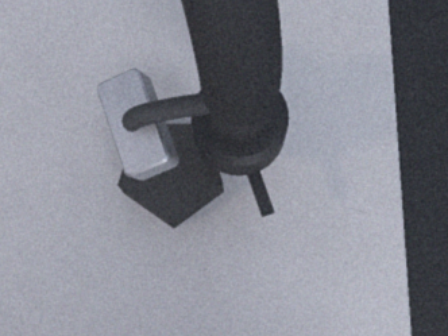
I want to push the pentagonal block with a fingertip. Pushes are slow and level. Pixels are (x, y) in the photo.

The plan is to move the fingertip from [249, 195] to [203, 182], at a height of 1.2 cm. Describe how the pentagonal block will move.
It slides along with almost no turn.
